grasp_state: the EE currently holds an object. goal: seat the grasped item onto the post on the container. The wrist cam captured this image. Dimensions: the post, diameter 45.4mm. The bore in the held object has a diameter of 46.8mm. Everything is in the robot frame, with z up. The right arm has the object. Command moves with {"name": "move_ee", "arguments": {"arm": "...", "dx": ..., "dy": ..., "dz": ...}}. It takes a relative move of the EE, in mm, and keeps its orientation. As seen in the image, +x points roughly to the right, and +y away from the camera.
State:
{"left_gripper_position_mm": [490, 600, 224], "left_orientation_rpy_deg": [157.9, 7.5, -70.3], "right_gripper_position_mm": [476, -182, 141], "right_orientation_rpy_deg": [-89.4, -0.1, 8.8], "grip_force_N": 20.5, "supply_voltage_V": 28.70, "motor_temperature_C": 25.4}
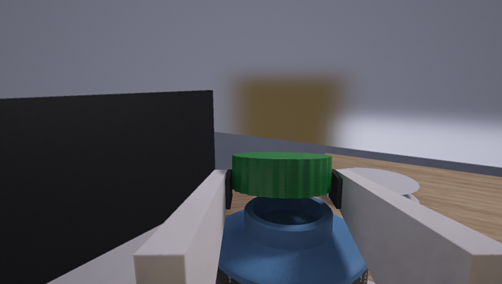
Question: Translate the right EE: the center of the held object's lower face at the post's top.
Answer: {"name": "move_ee", "arguments": {"arm": "right", "dx": 4, "dy": -4, "dz": -9}}
